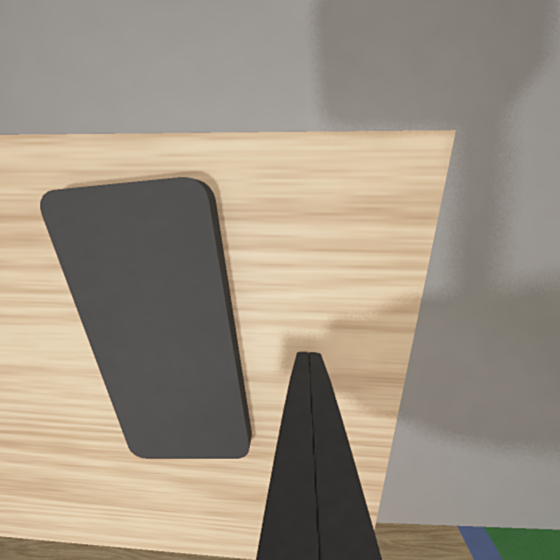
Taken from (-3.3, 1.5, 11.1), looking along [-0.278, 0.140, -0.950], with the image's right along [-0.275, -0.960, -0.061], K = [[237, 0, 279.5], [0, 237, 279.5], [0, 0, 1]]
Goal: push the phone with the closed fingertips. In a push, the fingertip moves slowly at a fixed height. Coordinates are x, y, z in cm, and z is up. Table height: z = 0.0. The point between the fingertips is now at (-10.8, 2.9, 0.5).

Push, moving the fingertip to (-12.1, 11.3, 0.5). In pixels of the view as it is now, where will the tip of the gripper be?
(172, 405)

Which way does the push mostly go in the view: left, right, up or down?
left

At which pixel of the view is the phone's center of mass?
(165, 342)

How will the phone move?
It slides, and turns clockwise by about 30° (seen from above).
